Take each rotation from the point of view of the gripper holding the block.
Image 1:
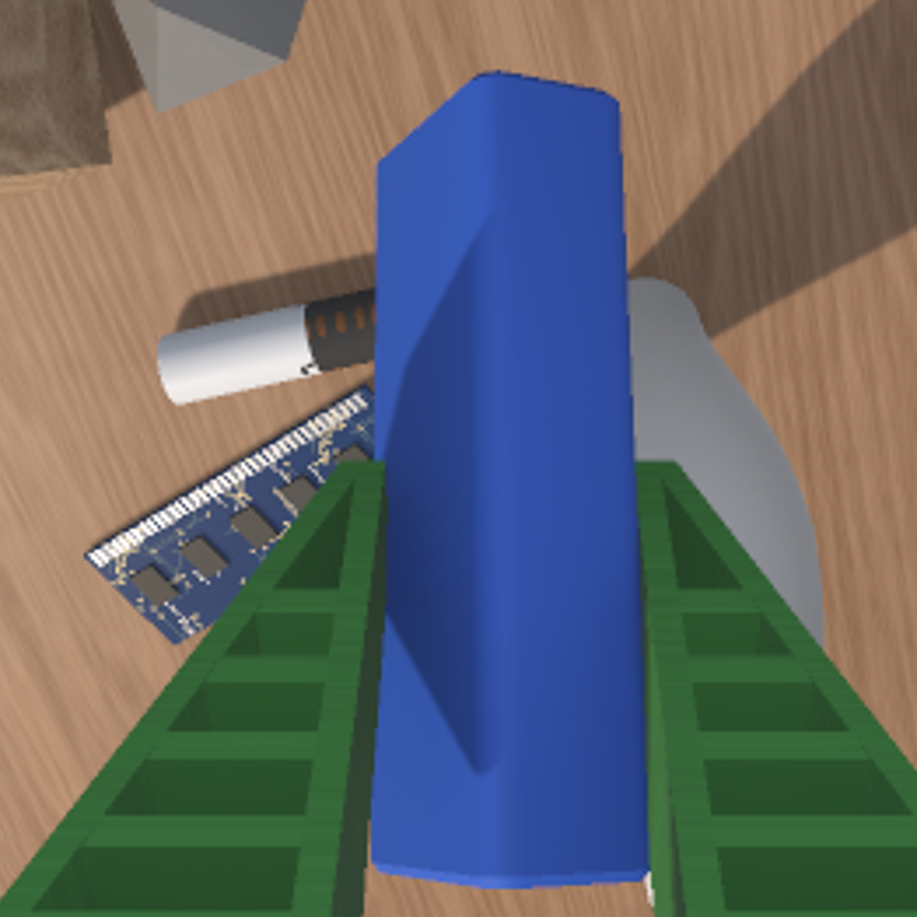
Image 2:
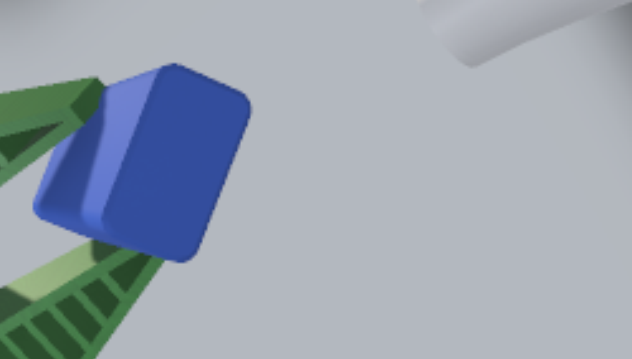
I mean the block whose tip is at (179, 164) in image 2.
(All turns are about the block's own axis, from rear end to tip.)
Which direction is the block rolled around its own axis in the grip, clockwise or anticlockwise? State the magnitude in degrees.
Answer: 26 deg clockwise
